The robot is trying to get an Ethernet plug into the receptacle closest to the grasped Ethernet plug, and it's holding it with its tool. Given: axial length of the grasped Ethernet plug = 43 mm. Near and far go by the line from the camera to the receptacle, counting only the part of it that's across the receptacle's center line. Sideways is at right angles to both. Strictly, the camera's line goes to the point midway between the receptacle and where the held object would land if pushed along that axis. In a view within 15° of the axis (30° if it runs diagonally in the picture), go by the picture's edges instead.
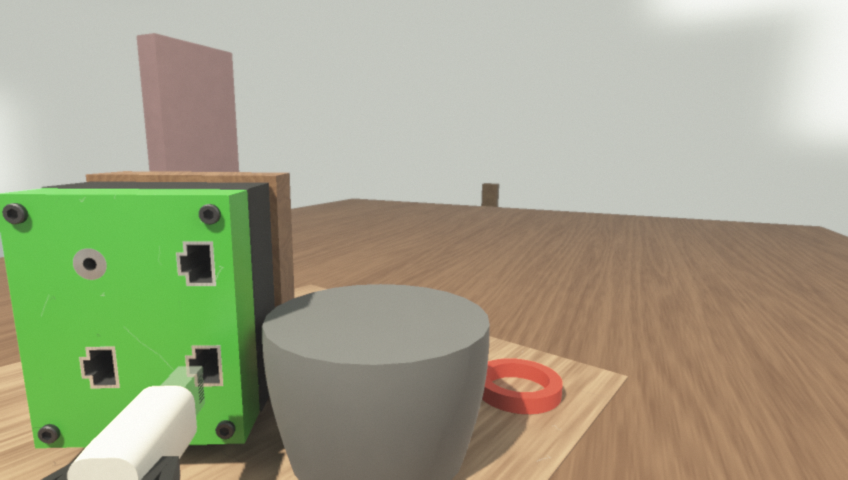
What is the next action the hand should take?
It's lined up and straight, so guide it straight in.
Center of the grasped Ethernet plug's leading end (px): [192, 384]
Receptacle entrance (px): [207, 365]
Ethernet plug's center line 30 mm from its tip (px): [138, 450]
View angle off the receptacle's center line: 32°
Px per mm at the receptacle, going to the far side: 3.0
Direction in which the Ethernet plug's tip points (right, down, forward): [-0.06, -0.19, 0.98]
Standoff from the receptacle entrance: 11.9 mm
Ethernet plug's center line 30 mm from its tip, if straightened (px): [138, 450]
